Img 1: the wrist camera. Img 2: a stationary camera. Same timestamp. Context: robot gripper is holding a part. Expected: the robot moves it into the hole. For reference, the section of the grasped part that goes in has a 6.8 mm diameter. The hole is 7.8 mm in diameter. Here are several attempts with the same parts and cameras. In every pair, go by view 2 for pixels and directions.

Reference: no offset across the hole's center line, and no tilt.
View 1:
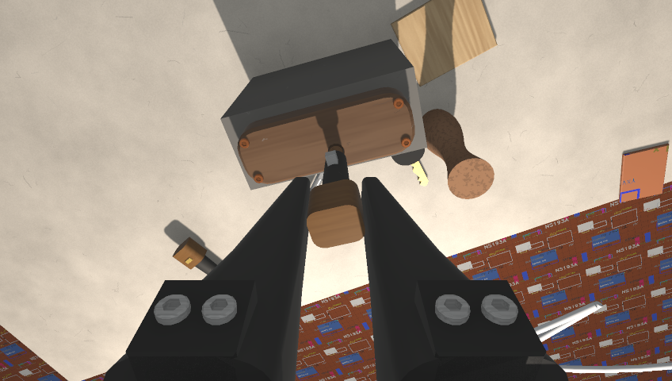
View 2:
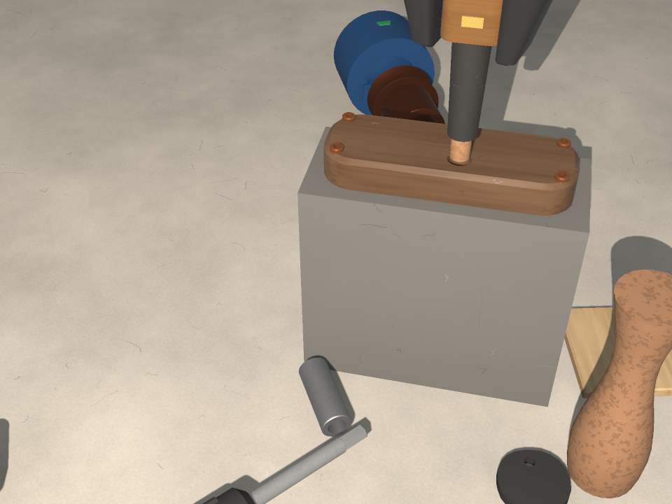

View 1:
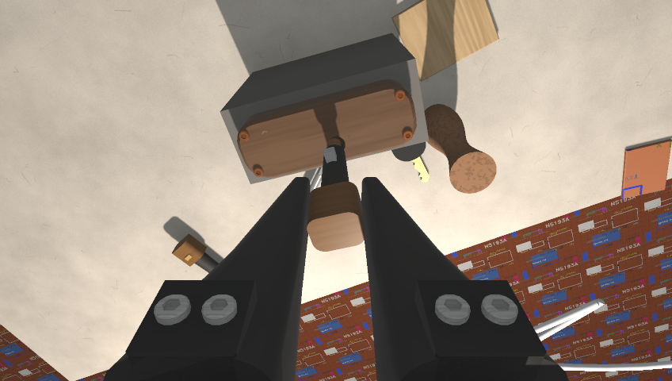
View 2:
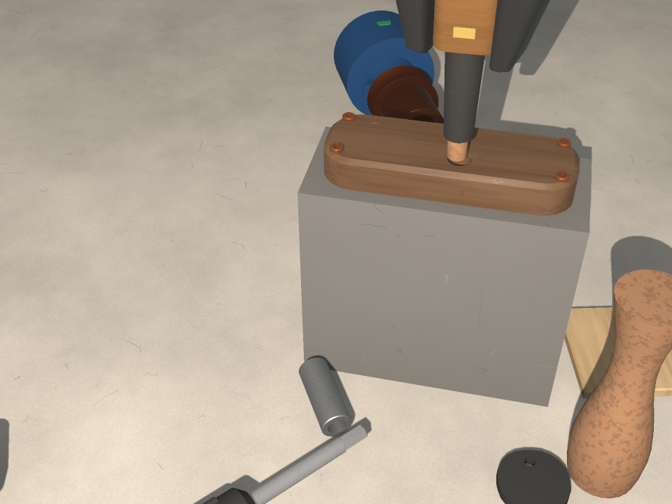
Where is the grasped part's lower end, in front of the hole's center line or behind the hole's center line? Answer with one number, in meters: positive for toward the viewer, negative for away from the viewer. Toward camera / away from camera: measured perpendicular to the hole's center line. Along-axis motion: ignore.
-0.0008
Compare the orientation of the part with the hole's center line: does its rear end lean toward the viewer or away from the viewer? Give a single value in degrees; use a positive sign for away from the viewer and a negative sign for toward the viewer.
-6

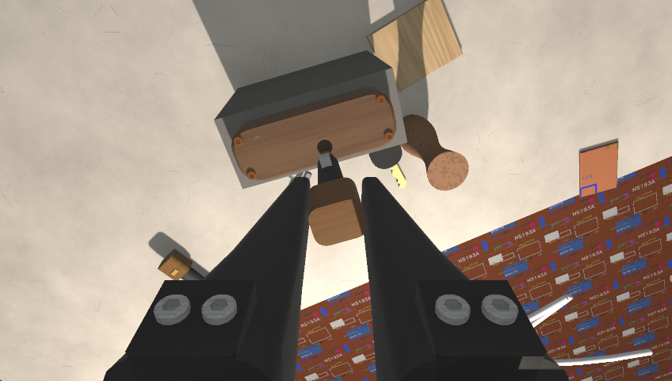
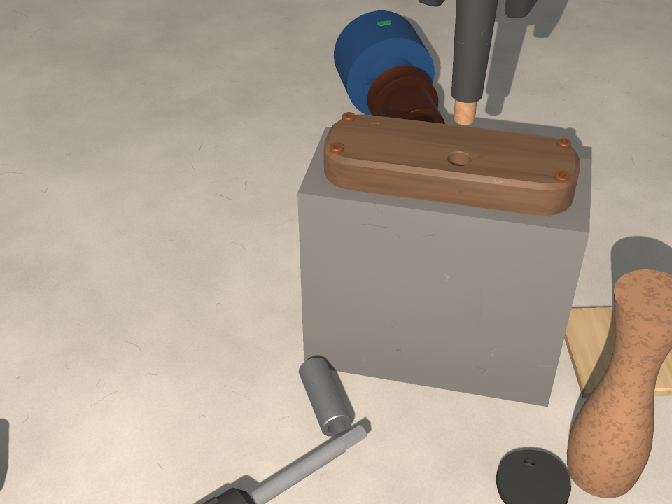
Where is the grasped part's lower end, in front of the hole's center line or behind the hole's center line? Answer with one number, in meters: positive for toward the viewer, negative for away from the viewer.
0.0002
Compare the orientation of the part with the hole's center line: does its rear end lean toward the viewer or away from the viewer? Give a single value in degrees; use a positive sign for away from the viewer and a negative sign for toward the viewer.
0

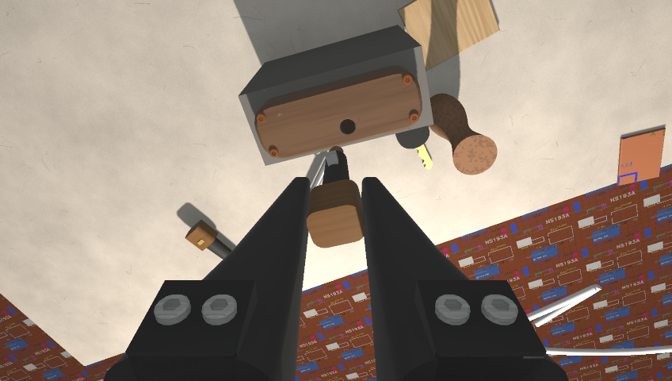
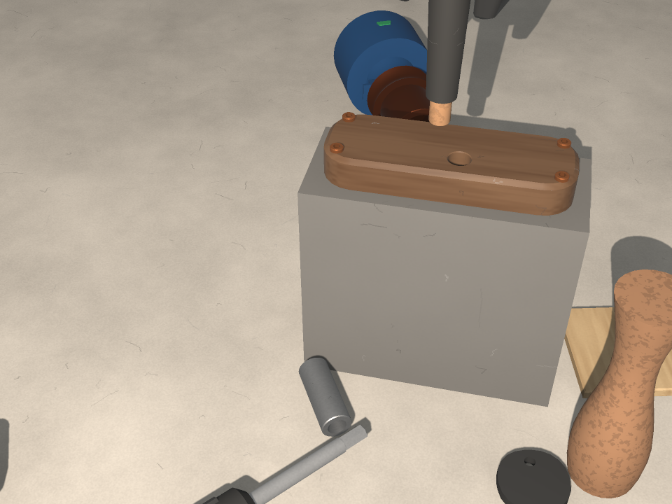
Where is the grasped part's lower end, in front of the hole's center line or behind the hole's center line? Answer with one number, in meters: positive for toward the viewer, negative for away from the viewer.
0.0045
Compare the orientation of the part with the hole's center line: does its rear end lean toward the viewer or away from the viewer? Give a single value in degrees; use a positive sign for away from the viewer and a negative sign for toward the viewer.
0

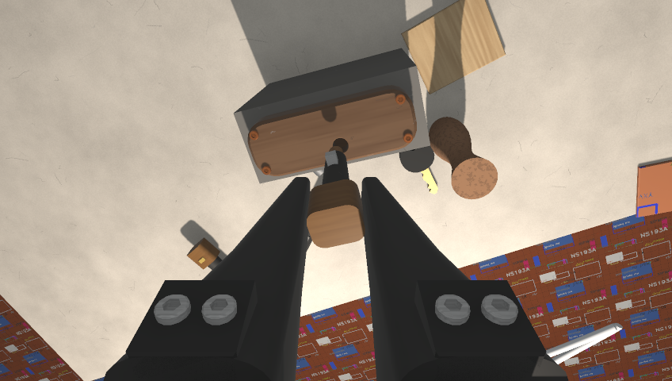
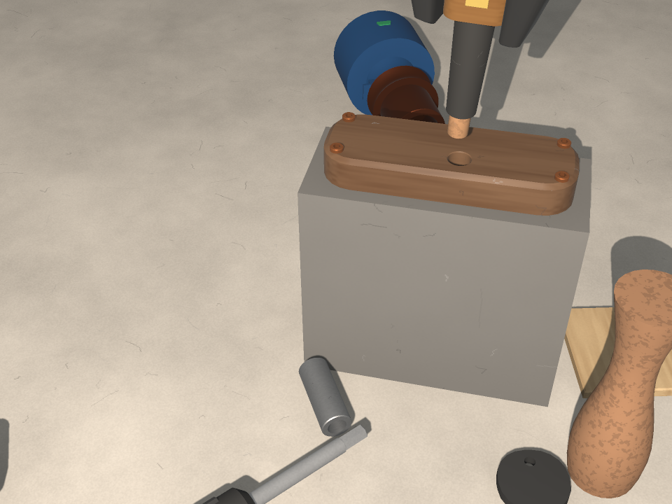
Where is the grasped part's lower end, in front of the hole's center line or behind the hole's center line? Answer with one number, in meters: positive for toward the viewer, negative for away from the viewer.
-0.0004
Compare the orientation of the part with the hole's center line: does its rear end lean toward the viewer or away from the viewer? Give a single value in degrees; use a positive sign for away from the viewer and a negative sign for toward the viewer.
-5
